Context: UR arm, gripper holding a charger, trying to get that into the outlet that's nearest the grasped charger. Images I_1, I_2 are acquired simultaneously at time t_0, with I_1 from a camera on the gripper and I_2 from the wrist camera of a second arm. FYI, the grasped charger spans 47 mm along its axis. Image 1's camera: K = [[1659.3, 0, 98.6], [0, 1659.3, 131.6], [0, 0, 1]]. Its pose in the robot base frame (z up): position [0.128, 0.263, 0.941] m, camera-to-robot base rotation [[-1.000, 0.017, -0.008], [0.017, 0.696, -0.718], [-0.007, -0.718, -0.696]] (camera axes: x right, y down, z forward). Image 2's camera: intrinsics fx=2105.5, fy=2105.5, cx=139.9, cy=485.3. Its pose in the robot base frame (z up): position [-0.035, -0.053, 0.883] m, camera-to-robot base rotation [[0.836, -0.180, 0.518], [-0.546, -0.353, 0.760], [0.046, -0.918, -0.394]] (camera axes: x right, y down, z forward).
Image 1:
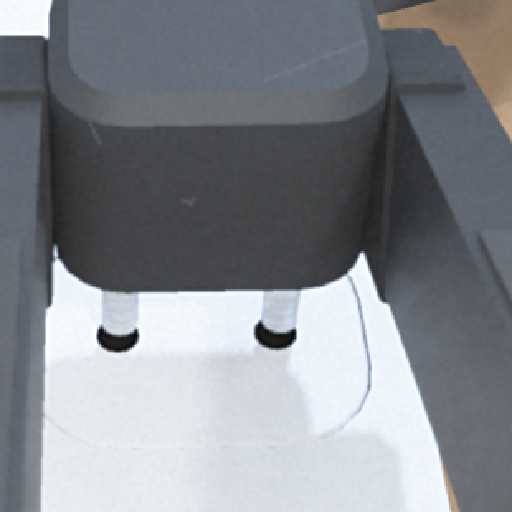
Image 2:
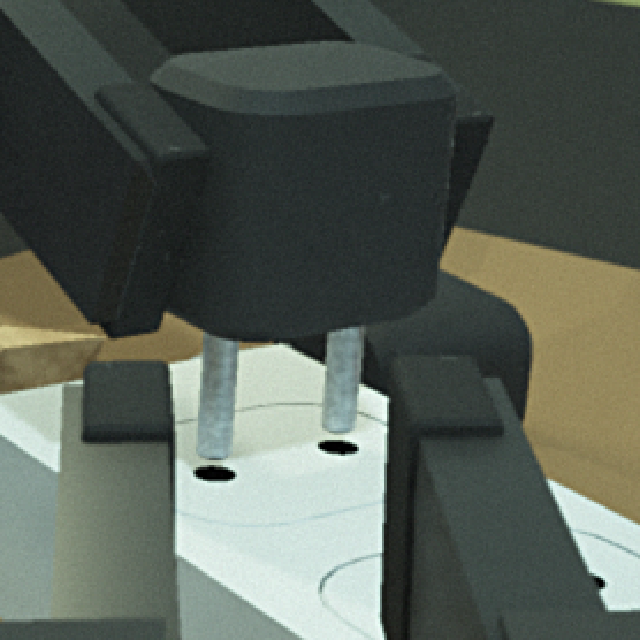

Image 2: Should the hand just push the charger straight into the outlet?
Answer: Yes. It's lined up and straight, so slide it straight in.
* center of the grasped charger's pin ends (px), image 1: (199, 322)
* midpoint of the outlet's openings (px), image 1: (196, 334)
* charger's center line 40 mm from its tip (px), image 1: (213, 73)
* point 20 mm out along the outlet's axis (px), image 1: (202, 221)
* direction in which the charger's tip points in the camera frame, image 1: [0.01, 0.72, 0.70]
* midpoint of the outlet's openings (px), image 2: (277, 460)
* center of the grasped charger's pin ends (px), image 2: (276, 442)
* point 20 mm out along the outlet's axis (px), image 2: (289, 306)
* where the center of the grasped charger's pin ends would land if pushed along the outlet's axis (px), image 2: (275, 460)
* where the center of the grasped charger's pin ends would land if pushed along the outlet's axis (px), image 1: (198, 335)
